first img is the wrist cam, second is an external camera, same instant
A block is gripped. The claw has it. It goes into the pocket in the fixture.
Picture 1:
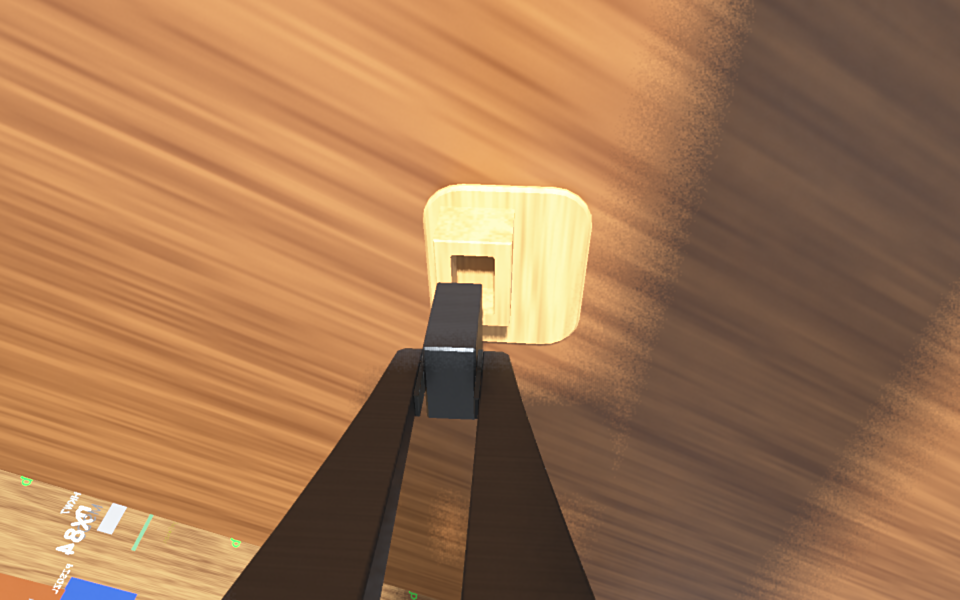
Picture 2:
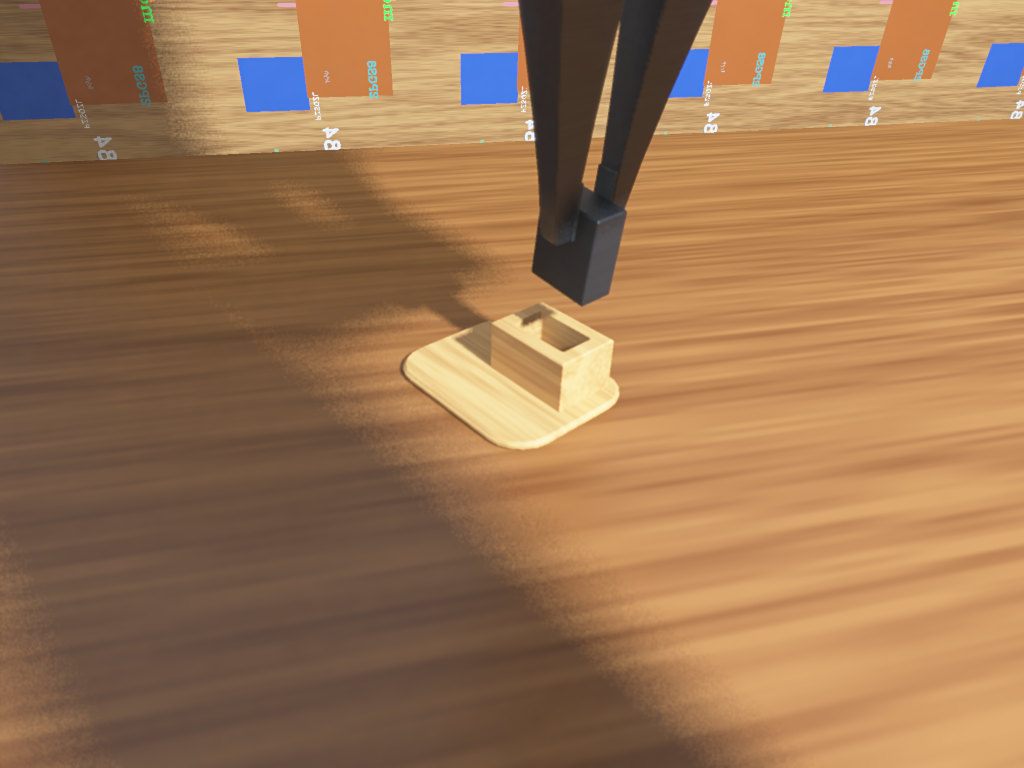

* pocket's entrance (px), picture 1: [473, 286]
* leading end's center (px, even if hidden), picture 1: [460, 316]
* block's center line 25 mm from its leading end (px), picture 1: [450, 386]
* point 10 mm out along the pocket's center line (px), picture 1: [469, 311]
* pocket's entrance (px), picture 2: [551, 330]
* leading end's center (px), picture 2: [569, 283]
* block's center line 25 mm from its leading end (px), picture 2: [584, 199]
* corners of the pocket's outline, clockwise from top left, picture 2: [512, 323], [541, 310], [592, 338], [563, 352]
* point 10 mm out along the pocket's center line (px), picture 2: [554, 299]
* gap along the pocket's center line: 15.9 mm
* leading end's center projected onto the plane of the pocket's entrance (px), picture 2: [565, 334]
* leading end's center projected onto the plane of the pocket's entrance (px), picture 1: [466, 274]

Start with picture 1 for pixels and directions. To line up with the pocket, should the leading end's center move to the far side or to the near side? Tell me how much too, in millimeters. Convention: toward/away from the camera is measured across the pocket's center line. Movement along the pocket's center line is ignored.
far side, 3.6 mm

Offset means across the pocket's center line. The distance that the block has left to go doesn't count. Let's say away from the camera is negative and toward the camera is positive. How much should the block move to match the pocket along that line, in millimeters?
-3.6 mm

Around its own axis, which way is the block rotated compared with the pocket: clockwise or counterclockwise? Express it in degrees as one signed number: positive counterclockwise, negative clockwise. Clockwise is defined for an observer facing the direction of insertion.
0

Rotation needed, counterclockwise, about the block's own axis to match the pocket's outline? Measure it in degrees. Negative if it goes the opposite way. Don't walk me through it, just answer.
0

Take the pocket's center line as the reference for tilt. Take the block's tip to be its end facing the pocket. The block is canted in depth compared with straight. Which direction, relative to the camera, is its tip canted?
Away from the camera

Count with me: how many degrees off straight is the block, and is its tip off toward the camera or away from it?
8 degrees, away from the camera.

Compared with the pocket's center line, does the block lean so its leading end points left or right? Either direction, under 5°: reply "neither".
neither

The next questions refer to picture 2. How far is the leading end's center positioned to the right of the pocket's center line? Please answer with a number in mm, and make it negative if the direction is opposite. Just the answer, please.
3.9

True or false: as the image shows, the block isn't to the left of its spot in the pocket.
True

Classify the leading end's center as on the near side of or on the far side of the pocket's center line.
near side

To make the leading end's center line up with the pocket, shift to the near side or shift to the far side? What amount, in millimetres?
far side, 1.4 mm
